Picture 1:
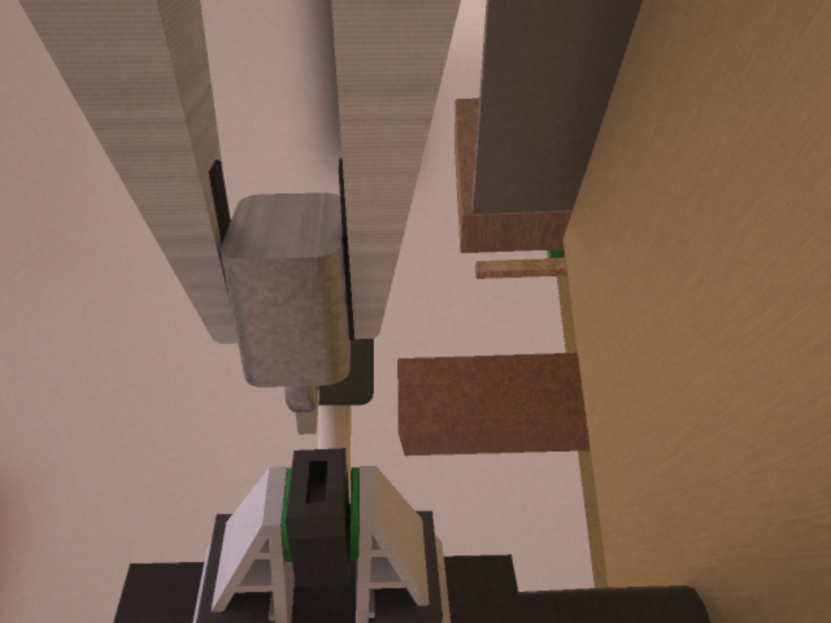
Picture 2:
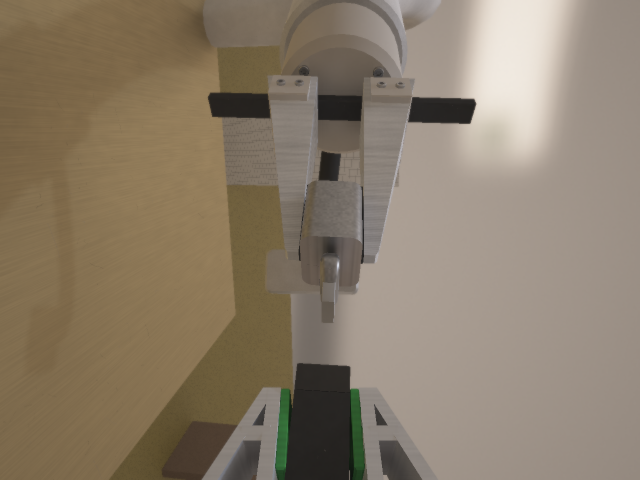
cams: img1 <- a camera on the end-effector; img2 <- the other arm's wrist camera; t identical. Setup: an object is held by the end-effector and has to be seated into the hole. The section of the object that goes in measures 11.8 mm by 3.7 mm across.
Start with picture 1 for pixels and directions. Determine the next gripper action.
It's lined up and straight, so slide it straight in.
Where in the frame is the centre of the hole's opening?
(317, 481)
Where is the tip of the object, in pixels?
(309, 414)
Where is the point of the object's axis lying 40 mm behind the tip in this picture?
(289, 243)
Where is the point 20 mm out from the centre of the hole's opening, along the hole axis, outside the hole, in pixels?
(309, 415)
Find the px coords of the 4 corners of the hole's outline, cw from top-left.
(309, 461), (327, 460), (325, 502), (305, 503)
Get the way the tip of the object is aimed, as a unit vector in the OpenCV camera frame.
[-0.01, 0.83, 0.56]
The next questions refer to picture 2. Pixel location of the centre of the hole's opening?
(323, 381)
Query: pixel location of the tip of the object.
(327, 312)
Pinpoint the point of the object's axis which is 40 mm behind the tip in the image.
(333, 215)
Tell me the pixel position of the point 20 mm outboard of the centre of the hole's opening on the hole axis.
(327, 313)
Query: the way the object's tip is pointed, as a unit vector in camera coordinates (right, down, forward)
[-0.06, 0.74, -0.67]
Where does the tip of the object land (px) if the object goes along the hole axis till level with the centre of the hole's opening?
(323, 381)
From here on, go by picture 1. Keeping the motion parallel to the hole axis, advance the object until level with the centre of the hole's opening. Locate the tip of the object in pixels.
(317, 481)
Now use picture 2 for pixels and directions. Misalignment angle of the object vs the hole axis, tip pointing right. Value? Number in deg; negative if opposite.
0
